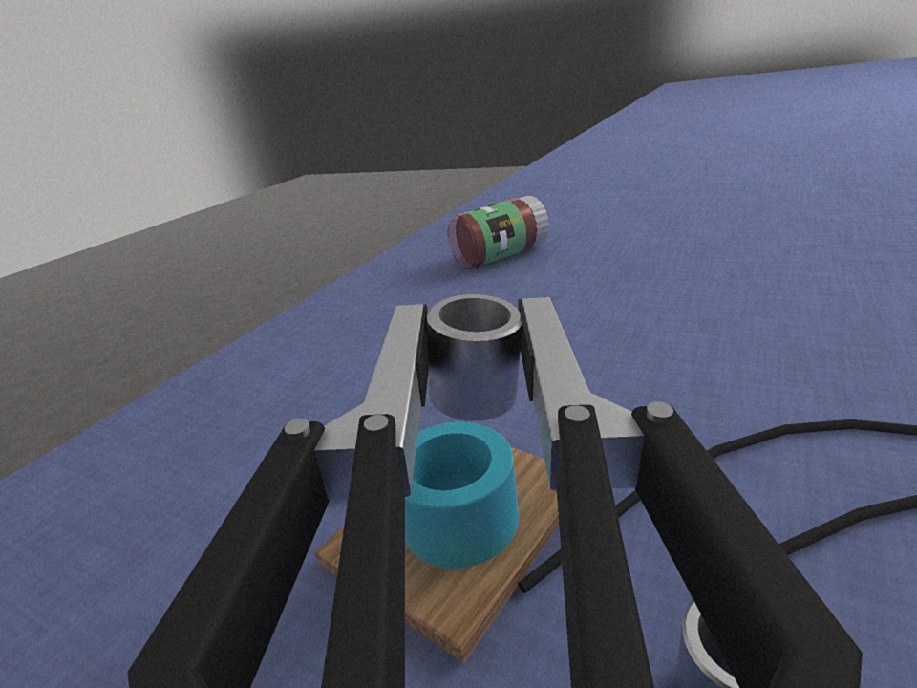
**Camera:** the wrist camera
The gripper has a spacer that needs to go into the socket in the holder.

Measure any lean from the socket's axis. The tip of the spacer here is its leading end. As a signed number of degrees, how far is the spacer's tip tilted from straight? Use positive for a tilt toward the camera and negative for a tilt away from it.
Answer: -3°
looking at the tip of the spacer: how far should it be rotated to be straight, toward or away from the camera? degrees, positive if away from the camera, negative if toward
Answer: -3°
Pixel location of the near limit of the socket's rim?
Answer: (453, 489)
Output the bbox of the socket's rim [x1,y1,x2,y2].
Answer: [408, 433, 491, 490]
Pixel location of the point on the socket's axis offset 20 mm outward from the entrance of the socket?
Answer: (440, 408)
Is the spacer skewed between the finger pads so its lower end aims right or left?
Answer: Left
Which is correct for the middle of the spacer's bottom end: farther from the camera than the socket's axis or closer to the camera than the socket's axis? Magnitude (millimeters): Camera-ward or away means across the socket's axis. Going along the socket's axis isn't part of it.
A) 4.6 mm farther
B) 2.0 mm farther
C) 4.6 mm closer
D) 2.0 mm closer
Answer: D
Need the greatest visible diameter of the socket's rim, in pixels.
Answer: 84 px
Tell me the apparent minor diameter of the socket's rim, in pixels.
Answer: 55 px
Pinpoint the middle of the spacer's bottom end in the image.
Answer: (472, 392)
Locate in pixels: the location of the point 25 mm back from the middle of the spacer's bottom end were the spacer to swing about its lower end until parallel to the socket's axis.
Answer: (461, 315)
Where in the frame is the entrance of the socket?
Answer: (449, 459)
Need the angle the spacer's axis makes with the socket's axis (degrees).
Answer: 8°
